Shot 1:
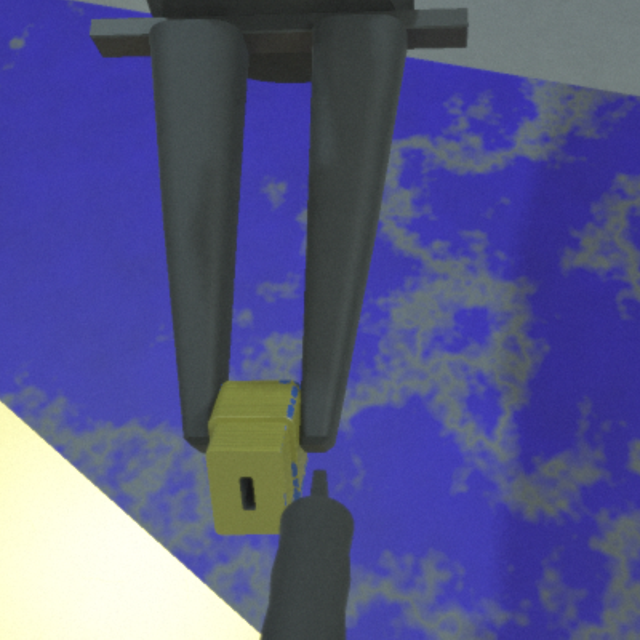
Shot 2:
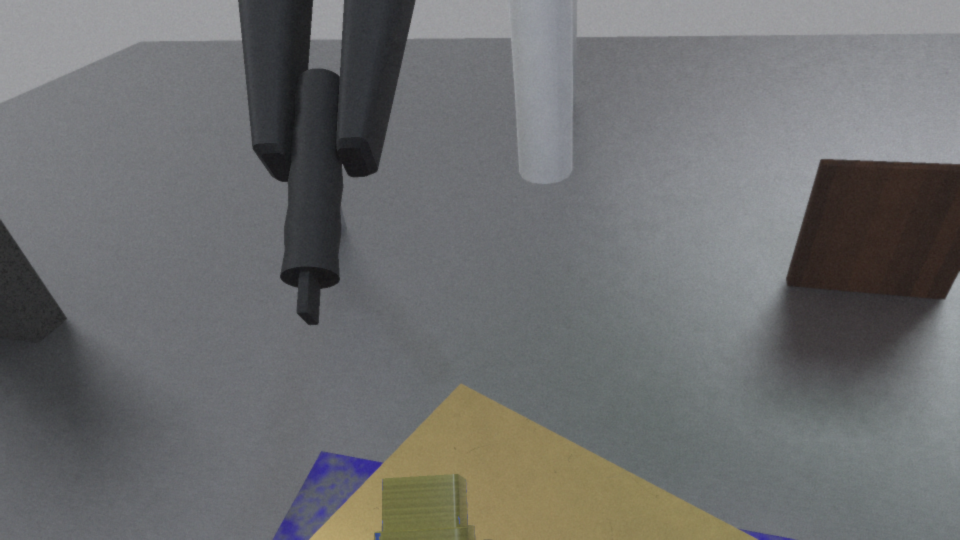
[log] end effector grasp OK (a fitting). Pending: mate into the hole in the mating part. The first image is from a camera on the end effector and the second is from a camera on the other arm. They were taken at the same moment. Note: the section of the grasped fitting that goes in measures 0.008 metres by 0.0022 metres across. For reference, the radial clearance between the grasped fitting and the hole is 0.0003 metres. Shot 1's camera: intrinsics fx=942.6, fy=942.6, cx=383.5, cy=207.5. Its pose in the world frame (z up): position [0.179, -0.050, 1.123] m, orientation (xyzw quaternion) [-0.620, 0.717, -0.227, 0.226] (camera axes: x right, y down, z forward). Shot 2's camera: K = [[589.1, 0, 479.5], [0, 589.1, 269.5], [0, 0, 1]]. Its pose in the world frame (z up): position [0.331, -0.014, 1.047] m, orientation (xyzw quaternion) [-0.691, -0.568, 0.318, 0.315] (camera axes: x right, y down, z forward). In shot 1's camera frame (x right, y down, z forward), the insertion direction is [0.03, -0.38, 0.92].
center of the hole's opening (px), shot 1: (247, 493)
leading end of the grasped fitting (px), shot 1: (321, 487)
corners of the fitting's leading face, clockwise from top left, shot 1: (313, 468), (326, 468), (330, 506), (317, 507)
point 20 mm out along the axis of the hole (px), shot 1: (229, 564)
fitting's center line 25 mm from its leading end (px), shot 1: (307, 605)
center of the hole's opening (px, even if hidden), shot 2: (427, 479)
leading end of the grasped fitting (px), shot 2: (307, 319)
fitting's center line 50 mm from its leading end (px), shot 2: (319, 116)
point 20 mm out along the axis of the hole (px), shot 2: (425, 387)
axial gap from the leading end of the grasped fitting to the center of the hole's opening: 30 mm
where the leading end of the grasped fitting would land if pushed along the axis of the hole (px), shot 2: (297, 477)
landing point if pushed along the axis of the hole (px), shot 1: (336, 387)
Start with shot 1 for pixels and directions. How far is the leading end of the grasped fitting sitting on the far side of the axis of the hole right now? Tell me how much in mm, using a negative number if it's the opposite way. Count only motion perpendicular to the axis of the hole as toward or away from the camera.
-29
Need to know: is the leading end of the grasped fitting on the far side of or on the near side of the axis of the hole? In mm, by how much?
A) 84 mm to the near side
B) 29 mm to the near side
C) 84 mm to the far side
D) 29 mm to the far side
B
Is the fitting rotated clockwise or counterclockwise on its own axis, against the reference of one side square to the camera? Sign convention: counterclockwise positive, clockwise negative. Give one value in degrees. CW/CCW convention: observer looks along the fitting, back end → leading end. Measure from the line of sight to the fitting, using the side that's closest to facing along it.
10
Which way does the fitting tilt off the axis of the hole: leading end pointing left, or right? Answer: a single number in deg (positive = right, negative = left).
-1
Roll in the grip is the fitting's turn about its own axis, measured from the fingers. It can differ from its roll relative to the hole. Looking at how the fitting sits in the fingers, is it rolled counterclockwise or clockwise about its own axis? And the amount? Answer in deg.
0°
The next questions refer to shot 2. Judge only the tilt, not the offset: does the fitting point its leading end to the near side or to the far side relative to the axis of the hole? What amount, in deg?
near side, 1°
